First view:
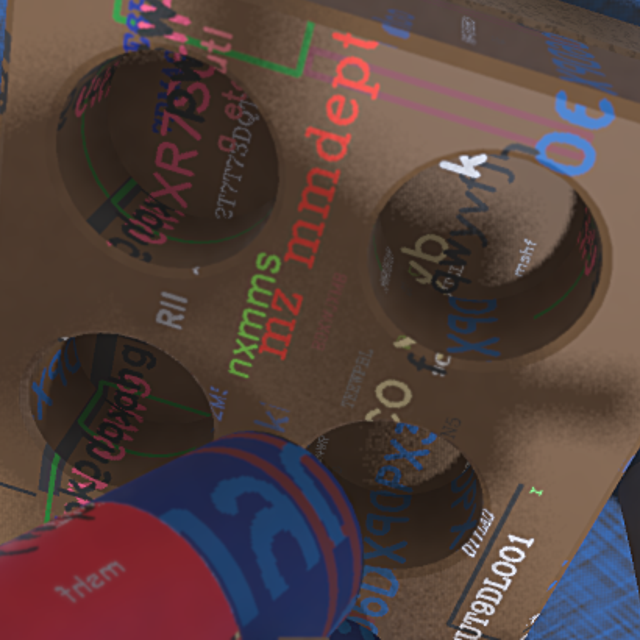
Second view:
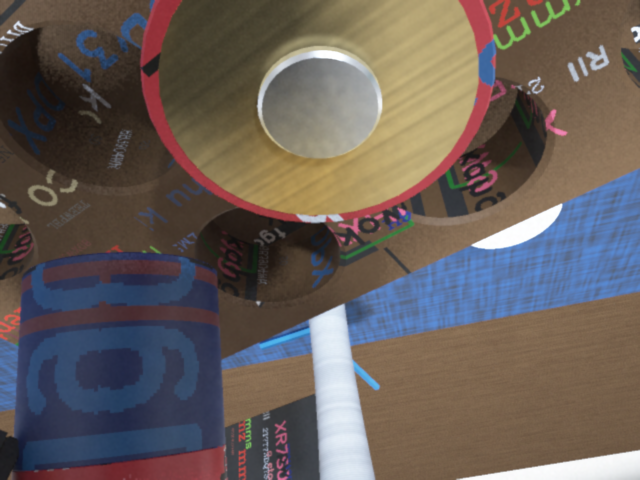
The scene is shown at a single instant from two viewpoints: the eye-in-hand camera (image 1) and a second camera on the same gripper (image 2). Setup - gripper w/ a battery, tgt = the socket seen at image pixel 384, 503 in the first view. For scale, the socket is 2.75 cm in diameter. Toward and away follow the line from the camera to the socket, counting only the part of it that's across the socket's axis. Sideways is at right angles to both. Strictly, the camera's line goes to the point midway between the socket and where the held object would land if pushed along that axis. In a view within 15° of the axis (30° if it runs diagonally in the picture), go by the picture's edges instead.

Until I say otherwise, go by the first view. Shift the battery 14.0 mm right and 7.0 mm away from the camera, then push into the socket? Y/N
No. Swing the battery's rear end 22 deg right and 16 deg away from the camera, pivoting on its tip. Then make that move, and slide it straight in.
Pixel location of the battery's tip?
(267, 536)
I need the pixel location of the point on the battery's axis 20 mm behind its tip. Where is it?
(159, 615)
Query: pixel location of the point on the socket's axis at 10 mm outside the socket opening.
(378, 557)
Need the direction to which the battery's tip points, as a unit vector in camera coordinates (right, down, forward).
[0.47, -0.11, 0.88]
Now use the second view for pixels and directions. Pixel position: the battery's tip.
(124, 275)
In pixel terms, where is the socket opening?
(92, 119)
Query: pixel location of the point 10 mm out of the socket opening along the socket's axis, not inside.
(73, 162)
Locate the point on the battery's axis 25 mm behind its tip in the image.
(125, 461)
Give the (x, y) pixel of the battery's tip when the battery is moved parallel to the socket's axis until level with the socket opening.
(146, 196)
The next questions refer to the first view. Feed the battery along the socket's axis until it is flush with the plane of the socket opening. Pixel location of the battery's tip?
(293, 444)
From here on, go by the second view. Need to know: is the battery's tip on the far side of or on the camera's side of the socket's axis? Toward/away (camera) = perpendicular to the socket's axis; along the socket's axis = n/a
Far side
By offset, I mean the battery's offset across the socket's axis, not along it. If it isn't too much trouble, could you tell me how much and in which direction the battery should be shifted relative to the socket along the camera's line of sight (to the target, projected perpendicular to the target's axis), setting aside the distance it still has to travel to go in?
11.1 mm toward the camera
